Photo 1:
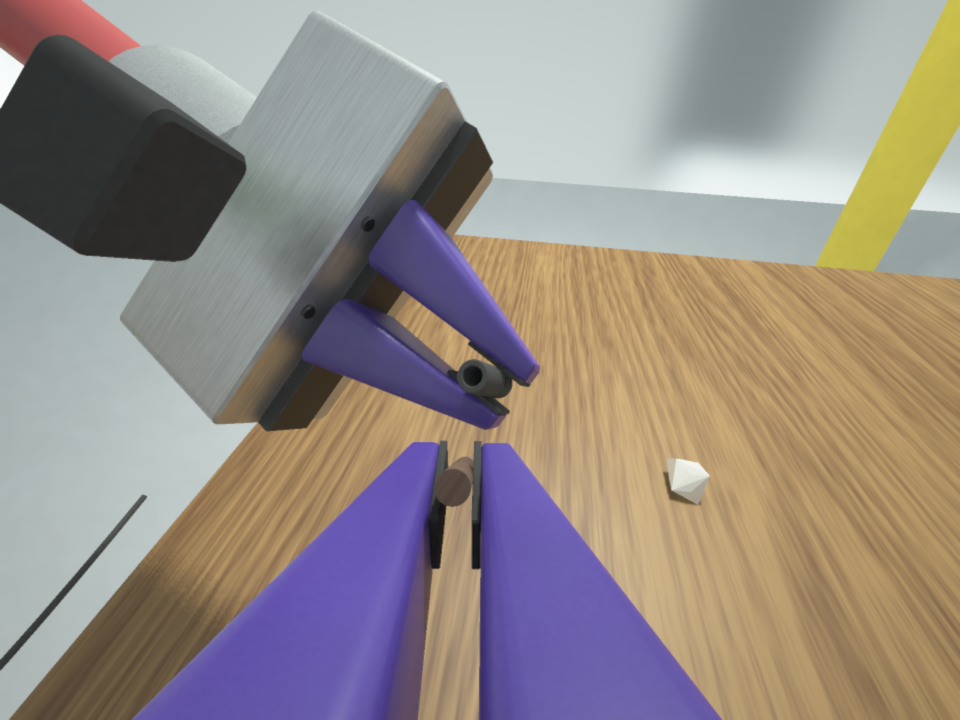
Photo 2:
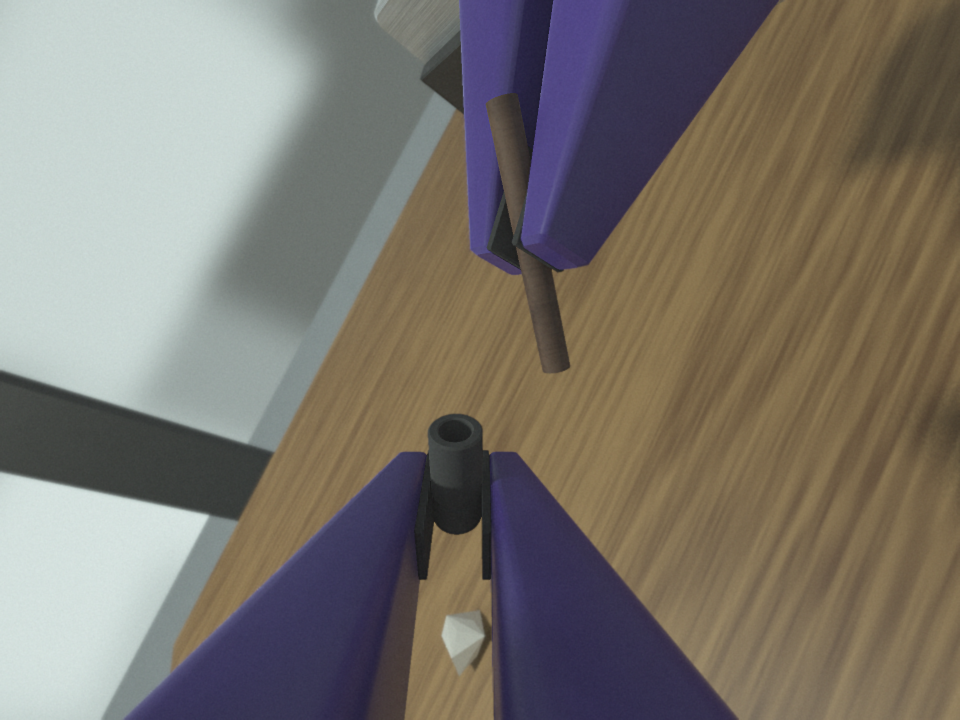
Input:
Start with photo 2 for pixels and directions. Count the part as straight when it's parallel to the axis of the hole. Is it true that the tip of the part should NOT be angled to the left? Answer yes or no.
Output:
no
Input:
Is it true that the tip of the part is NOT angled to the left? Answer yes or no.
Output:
yes
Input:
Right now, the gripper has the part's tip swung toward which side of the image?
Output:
Right
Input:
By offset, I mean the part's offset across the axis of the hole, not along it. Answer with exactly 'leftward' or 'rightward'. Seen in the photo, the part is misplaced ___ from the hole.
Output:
rightward
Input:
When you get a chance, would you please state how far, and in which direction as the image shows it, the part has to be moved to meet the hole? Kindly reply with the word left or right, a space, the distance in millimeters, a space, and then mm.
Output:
left 19 mm
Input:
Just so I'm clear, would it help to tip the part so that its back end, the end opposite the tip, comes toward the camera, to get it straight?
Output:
Yes
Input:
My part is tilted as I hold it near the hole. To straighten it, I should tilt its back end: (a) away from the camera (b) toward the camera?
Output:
b
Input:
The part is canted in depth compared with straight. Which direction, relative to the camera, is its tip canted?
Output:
Toward the camera
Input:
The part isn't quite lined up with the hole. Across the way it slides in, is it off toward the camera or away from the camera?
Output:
away
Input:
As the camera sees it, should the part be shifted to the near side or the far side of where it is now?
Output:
the near side
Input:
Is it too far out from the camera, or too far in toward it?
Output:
Too far out from the camera, 17 mm.
